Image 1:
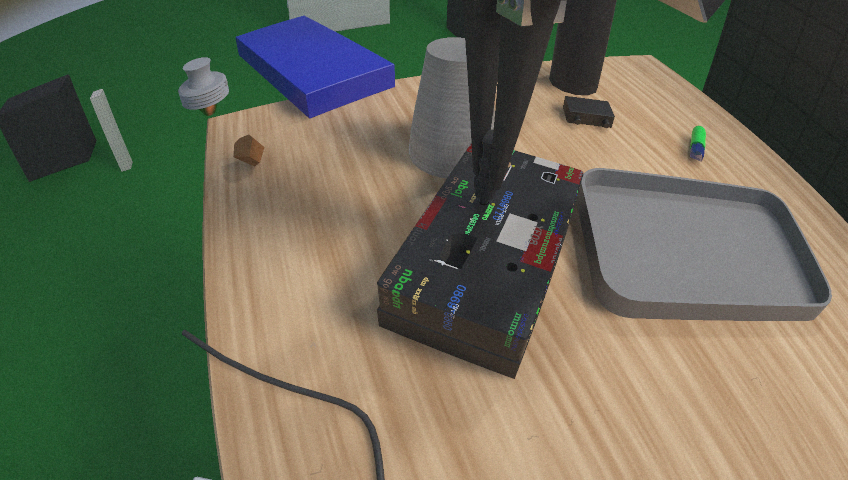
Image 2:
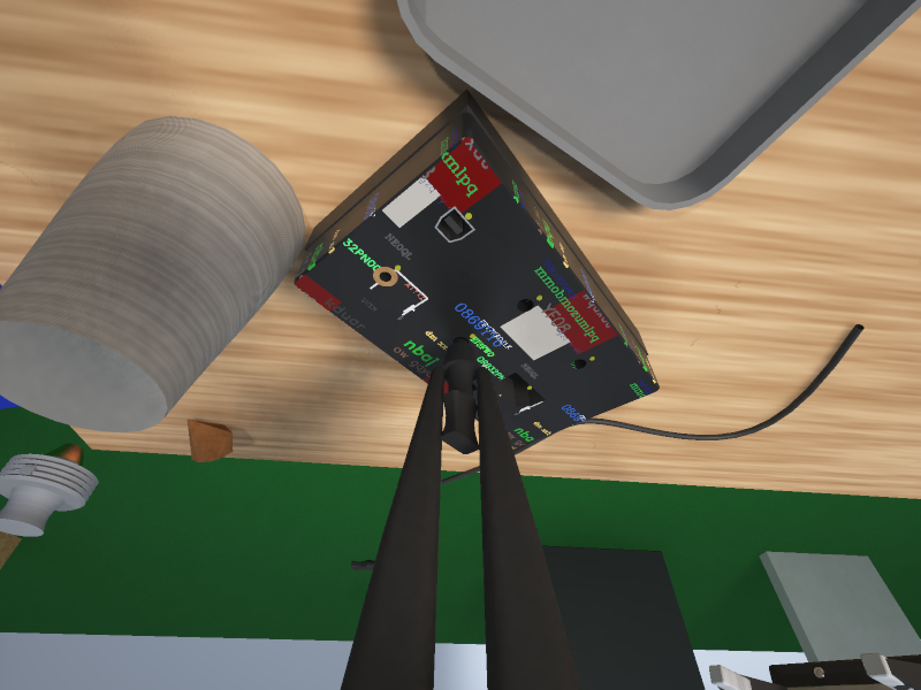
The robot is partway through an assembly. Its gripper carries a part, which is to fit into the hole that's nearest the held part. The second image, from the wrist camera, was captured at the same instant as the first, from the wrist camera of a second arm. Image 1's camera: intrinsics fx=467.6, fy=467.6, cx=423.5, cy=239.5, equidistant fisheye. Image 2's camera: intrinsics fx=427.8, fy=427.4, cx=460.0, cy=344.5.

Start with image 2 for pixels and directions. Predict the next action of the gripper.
It's lined up and straight, so push it straight in.
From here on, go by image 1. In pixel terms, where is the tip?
(483,201)
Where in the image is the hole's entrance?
(483,201)
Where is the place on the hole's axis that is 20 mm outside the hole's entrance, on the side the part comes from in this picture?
(487,173)
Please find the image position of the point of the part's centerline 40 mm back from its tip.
(491,142)
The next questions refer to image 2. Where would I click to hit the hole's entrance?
(460,342)
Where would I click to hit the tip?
(460,343)
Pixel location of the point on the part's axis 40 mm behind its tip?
(460,433)
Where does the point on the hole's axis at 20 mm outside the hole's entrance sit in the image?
(460,383)
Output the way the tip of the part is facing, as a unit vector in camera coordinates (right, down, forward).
[0.00, -0.71, 0.71]
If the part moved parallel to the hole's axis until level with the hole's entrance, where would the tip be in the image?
(460,342)
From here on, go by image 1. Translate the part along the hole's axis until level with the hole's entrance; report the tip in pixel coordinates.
(483,201)
